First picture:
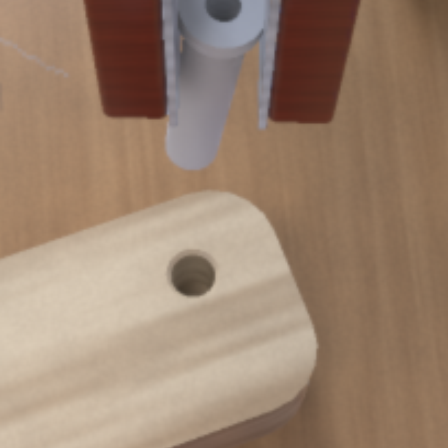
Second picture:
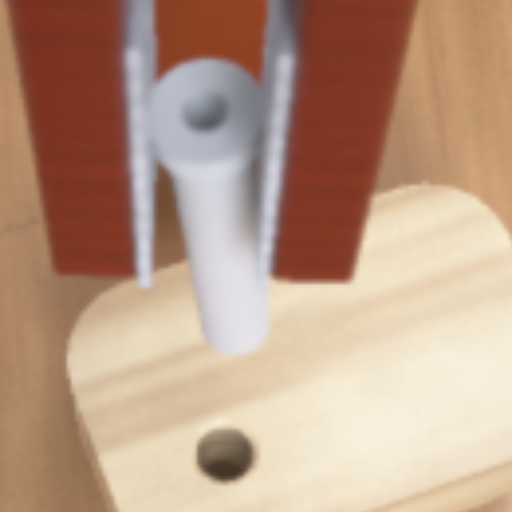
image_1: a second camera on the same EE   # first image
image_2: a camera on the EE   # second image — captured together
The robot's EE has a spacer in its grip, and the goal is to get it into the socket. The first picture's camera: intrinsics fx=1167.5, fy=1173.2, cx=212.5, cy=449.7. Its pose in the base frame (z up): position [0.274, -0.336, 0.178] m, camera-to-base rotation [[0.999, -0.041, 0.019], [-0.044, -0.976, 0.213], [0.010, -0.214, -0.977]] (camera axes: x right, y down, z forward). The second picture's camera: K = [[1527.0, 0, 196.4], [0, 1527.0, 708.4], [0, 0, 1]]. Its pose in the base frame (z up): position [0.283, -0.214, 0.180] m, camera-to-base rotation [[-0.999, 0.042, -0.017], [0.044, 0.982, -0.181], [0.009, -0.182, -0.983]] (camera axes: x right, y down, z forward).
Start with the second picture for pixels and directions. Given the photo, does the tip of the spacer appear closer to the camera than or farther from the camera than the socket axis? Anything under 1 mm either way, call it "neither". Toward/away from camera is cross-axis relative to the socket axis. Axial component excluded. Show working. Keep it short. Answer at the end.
The second picture: tip at (235, 323), socket at (225, 451)
The first picture: tip at (191, 145), socket at (193, 274)
Let g be the gap along the axis, d the offset away from the second picture's camera, and s the offset to the right in the second picture
s ≈ 0.0 mm
In the second picture it looks 11.3 mm out along the axis: 0.34 g + 0.94 d = 11.3
In the first picture it looks 14.8 mm out along the axis: 0.36 g - 0.93 d + 0.09 s = 14.8
Solving: g = 37.3 mm, d = -1.5 mm
=> closer

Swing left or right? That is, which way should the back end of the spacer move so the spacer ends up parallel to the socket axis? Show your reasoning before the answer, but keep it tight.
Tip at (235, 323)
30 mm back along its center line: (206, 117)
If it were straight, that would be at (249, 137)
The difference has a component of 45.5 px left
At about 14.33 px/mm, that's 45.5 / 14.33 = 3.2 mm
Its back end leans asin(3.2 / 30) = 6° that way, so its tip points right
=> right

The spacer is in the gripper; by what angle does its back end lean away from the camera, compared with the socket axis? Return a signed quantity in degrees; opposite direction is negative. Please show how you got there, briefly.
Tip at (235, 323)
30 mm back along its center line: (206, 117)
If it were straight, that would be at (249, 137)
The difference has a component of 18.9 px farther from the camera
At about 13.1 px/mm, that's 18.9 / 13.1 = 1.4 mm
Its back end leans asin(1.4 / 30) = 3° that way, so its tip points closer to the camera
=> 3

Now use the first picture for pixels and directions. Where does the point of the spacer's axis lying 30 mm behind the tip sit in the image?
(222, 8)

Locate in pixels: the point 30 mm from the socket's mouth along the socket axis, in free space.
(191, 185)

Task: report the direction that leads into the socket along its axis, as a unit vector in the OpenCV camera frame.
[-0.01, 0.21, 0.98]

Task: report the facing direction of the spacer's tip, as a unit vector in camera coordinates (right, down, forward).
[-0.11, 0.16, 0.98]

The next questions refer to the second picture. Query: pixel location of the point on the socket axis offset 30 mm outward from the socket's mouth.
(233, 340)

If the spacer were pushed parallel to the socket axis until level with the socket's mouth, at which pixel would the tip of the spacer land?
(224, 465)

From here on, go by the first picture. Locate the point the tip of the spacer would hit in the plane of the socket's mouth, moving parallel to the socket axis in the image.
(193, 264)
